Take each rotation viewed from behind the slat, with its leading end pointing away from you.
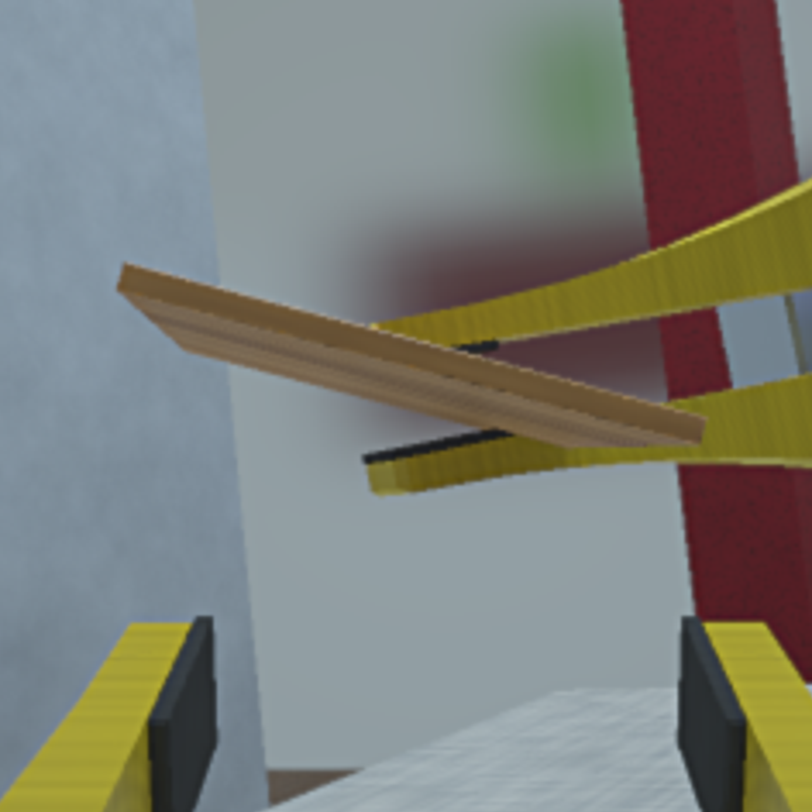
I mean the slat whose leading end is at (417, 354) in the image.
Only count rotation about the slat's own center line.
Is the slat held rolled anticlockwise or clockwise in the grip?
anticlockwise
